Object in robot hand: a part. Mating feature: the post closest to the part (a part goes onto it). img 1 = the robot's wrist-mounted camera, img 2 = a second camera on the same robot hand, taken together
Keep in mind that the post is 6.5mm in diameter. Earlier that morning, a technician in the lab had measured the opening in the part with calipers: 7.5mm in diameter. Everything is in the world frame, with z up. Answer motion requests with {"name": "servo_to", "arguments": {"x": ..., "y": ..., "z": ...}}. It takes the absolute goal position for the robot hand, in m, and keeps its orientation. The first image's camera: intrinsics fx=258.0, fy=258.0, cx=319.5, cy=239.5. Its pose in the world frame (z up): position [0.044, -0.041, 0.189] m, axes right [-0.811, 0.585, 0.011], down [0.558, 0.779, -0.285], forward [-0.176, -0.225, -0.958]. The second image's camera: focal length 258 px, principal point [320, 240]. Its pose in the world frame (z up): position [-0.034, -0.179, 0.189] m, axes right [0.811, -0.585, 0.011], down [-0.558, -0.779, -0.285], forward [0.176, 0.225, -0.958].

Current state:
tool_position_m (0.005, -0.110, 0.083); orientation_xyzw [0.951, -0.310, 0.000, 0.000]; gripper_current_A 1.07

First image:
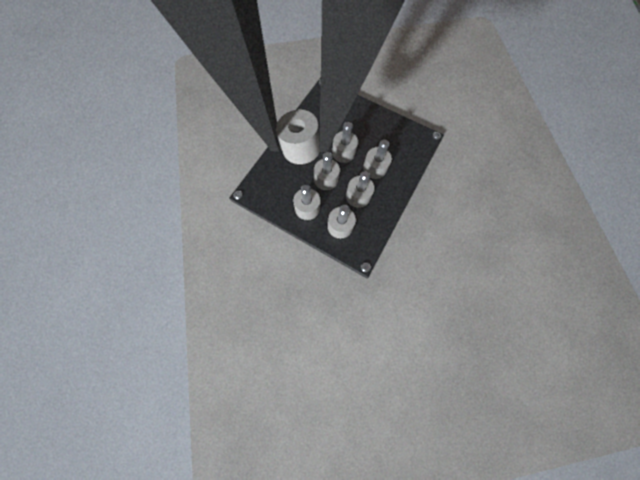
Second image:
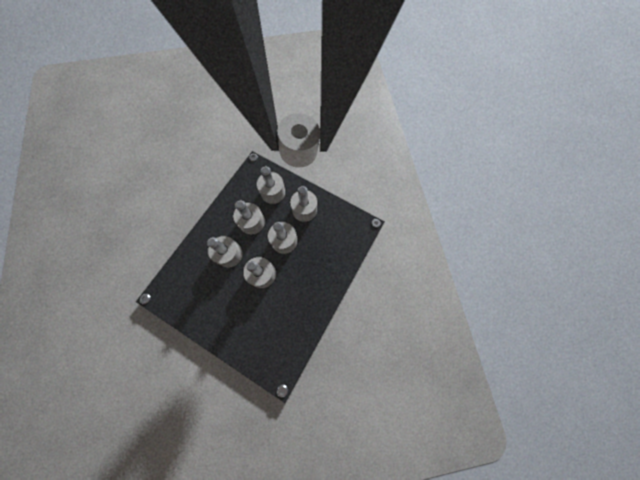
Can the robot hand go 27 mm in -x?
{"name": "servo_to", "arguments": {"x": -0.022, "y": -0.110, "z": 0.083}}
